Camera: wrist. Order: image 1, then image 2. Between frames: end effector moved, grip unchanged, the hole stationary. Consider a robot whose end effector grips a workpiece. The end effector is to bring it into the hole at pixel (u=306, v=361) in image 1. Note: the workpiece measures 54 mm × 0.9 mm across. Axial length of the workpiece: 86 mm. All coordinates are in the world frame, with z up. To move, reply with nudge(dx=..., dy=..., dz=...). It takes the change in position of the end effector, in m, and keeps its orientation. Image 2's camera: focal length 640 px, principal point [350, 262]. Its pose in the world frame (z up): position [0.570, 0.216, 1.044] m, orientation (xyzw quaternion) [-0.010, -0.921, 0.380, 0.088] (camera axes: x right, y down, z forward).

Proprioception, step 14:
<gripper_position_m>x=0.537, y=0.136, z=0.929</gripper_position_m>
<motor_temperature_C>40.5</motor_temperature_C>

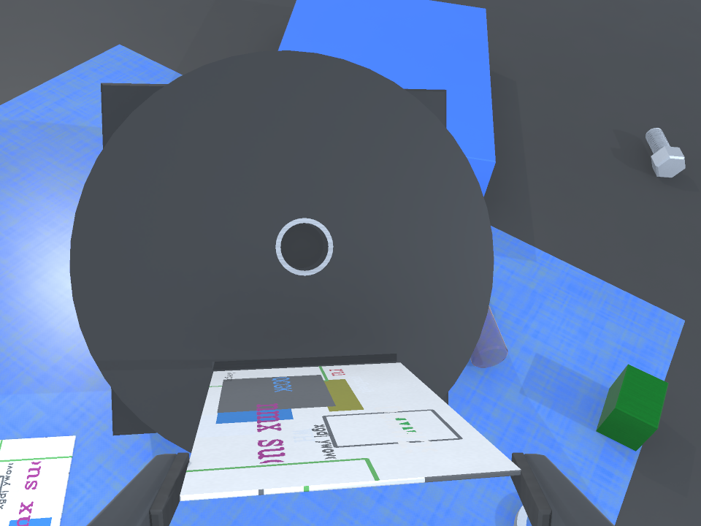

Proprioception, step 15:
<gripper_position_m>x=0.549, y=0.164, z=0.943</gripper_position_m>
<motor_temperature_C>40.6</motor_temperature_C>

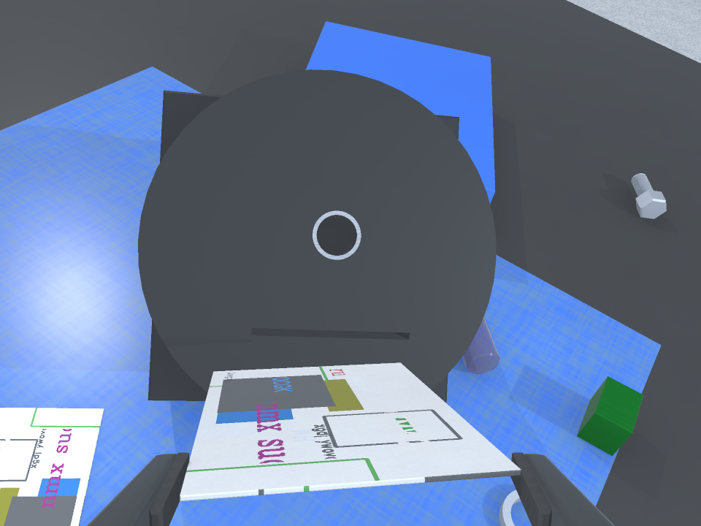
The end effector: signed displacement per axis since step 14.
x=0.012, y=0.028, z=0.014
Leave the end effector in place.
nudge(dx=0.000, dy=0.000, dz=0.000)
